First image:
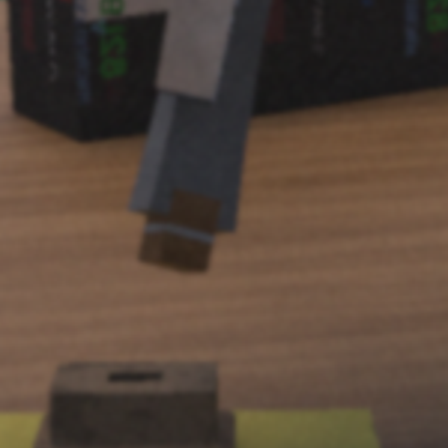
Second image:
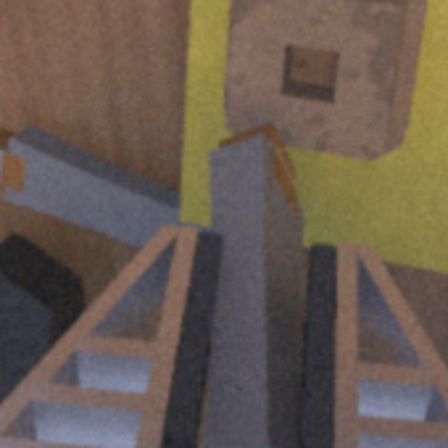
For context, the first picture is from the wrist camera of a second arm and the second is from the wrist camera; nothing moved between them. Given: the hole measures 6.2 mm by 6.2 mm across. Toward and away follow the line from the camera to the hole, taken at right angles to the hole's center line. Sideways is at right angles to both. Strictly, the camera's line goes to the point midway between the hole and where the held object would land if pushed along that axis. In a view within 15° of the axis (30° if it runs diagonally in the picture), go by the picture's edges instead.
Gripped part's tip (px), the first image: (172, 267)
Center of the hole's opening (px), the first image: (135, 376)
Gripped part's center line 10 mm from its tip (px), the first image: (189, 178)
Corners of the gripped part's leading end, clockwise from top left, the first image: (137, 261), (159, 260), (207, 273), (184, 273)
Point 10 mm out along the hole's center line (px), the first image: (133, 288)
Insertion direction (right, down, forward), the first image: [0.01, 0.96, 0.28]
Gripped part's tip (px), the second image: (256, 151)
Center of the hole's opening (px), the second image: (309, 73)
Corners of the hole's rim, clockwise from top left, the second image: (285, 43), (340, 52), (333, 103), (280, 94)
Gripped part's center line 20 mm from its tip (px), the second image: (258, 290)
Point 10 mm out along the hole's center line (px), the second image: (291, 106)
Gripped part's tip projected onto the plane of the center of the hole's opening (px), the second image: (283, 106)
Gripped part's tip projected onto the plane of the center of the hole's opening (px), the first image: (174, 380)

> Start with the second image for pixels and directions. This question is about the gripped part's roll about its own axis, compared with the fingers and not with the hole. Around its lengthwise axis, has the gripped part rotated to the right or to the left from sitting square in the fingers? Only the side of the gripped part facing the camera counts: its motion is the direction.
Left

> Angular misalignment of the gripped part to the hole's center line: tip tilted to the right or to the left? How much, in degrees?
Left, 19°

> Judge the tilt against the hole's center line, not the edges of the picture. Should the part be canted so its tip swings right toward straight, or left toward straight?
Right

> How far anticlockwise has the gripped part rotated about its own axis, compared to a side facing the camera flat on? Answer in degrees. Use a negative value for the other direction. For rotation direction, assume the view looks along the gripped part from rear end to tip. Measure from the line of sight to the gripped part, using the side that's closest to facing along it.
22

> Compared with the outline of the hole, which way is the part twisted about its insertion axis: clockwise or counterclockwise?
It's twisted counterclockwise.

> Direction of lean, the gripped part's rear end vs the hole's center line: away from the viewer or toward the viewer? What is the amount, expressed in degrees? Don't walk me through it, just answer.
Away, 6°

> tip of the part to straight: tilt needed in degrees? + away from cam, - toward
+6°

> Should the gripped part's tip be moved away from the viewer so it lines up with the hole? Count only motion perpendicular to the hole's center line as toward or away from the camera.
No

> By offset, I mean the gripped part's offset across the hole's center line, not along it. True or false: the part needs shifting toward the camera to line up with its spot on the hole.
True

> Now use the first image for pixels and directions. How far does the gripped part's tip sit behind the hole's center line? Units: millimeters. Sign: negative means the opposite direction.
-2.8

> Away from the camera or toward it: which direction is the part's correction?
Away from the camera.
